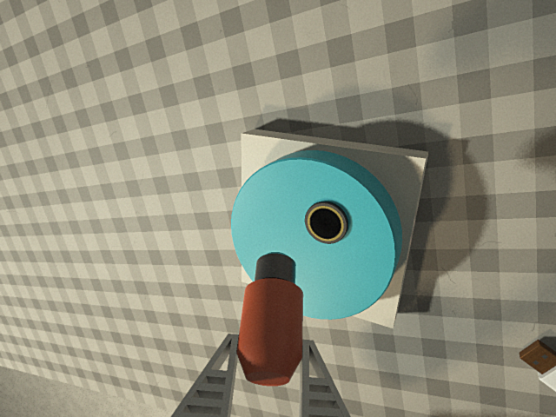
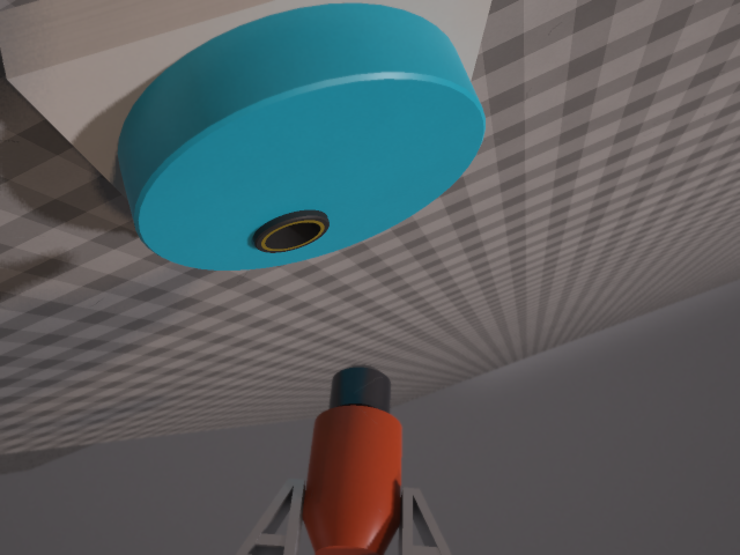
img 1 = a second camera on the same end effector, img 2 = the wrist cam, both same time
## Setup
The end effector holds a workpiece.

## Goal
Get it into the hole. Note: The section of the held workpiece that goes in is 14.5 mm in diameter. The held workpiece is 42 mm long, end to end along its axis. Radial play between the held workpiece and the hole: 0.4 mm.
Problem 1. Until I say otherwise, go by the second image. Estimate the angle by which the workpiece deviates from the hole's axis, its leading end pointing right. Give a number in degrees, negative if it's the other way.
20.1
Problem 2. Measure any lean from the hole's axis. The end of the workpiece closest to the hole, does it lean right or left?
It leans right.
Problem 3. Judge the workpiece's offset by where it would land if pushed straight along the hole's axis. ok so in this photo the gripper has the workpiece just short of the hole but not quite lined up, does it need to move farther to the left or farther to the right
farther to the left
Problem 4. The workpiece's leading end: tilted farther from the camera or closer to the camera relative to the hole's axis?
Farther
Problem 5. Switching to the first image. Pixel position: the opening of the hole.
(325, 223)
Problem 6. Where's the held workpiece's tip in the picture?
(276, 259)
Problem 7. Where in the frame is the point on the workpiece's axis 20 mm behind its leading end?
(272, 309)
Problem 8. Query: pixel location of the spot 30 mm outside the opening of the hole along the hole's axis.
(300, 252)
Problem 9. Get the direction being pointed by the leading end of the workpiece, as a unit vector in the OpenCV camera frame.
[0.06, -0.75, 0.66]
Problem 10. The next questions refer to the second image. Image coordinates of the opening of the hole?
(293, 236)
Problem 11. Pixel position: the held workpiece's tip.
(361, 376)
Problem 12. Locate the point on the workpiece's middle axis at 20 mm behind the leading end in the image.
(356, 452)
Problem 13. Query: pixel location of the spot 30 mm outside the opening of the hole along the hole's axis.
(328, 343)
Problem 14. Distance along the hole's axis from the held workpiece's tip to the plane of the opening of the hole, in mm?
40.4 mm
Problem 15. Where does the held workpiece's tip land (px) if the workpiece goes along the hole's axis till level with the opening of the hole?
(312, 230)
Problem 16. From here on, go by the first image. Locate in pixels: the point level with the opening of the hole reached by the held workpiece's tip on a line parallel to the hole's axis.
(314, 220)
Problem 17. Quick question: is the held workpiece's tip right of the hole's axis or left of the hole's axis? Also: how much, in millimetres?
5.2 mm left
